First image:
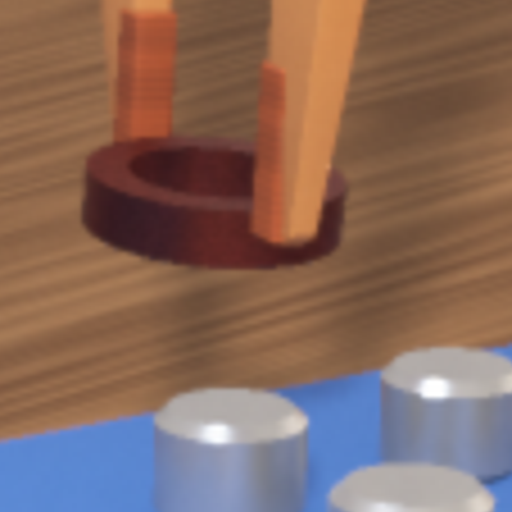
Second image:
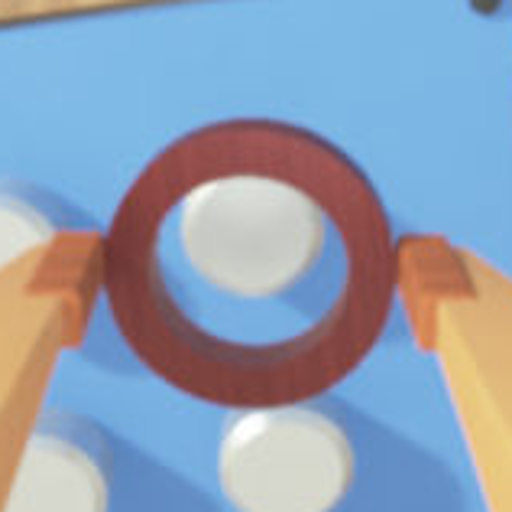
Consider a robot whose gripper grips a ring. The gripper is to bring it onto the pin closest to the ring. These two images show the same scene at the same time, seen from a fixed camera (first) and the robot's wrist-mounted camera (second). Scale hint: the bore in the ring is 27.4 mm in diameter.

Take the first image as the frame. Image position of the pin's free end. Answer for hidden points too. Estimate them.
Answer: x=231, y=407

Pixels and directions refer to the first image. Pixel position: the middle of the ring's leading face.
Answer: x=211, y=229

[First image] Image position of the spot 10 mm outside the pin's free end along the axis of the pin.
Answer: x=233, y=344

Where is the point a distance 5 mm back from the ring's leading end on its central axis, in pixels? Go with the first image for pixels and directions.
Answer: x=214, y=198

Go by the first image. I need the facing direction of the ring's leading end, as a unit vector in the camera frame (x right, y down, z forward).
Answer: [-0.09, 0.98, 0.20]

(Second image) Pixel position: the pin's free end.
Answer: x=252, y=232

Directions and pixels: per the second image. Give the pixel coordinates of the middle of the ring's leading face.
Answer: x=253, y=255

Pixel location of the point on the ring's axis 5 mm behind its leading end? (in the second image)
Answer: x=250, y=265

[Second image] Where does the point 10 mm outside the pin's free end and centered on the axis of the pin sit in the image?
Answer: x=252, y=248

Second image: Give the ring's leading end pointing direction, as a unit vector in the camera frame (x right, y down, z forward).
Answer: [0.09, -0.15, 0.98]

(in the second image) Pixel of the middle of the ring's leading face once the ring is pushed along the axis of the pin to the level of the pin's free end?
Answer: x=253, y=207

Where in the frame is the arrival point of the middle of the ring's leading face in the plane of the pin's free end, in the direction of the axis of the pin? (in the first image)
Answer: x=207, y=410

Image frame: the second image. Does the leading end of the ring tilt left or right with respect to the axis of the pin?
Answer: right

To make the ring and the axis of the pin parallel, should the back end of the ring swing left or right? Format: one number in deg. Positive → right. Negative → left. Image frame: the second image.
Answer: 4

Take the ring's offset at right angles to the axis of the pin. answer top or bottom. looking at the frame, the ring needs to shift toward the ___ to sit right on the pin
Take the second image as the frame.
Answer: bottom

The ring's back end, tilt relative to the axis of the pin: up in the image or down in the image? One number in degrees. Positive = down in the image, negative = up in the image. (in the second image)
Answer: 2

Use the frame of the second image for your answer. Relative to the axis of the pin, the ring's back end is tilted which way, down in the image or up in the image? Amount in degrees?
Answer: 2 deg down

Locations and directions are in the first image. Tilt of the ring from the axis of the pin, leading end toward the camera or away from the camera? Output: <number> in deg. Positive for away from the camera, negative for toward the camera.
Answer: 3

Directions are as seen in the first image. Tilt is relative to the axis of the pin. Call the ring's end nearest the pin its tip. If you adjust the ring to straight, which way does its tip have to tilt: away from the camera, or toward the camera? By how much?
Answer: Toward the camera, 3 degrees
